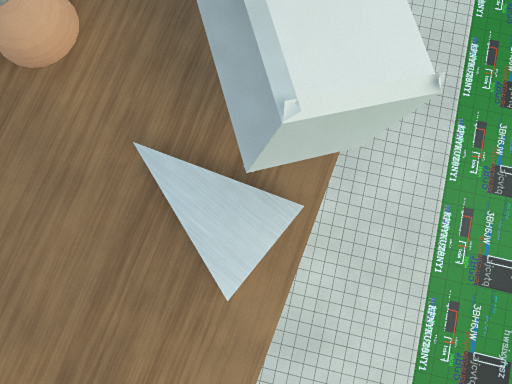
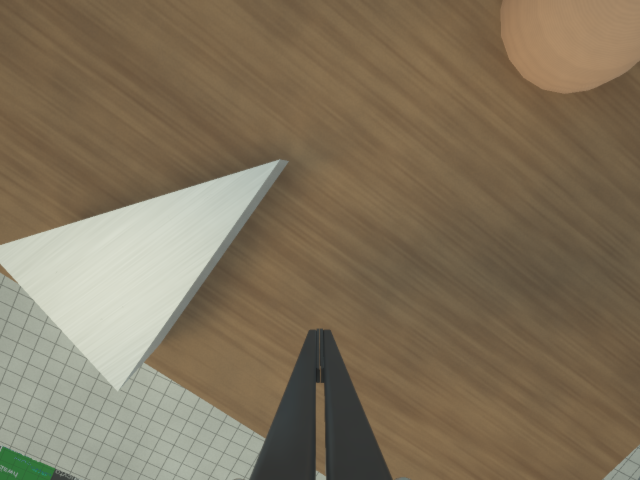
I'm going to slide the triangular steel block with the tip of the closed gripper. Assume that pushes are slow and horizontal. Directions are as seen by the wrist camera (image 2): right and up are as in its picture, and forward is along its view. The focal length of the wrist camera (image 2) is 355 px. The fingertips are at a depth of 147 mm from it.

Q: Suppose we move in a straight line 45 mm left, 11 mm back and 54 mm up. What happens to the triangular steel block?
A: It slides, and turns counterclockwise by about 20° (seen from above).
